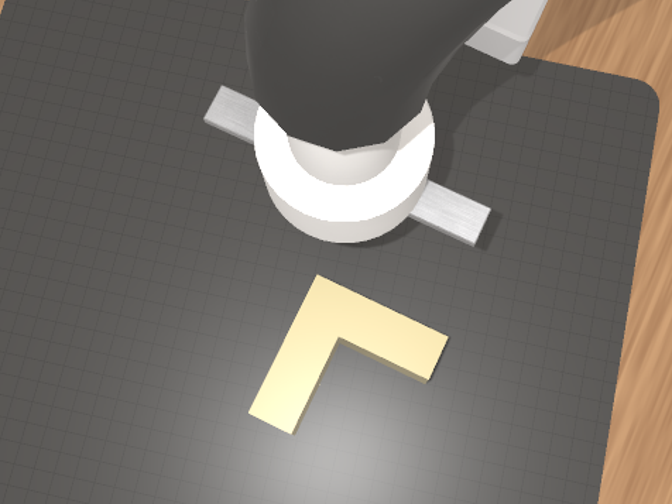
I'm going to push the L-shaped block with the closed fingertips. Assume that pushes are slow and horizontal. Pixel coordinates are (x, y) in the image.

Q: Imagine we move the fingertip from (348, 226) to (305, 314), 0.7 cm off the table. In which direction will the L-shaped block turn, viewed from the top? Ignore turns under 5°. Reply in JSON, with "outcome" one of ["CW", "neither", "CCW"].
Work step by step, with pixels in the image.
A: In the image, it goes mostly down.
The center of mass is at (340, 349).
The push's line passes left of the center of mass.
Pushing down, left of the center of mass, turns it counterclockwise.
Answer: {"outcome": "CCW"}
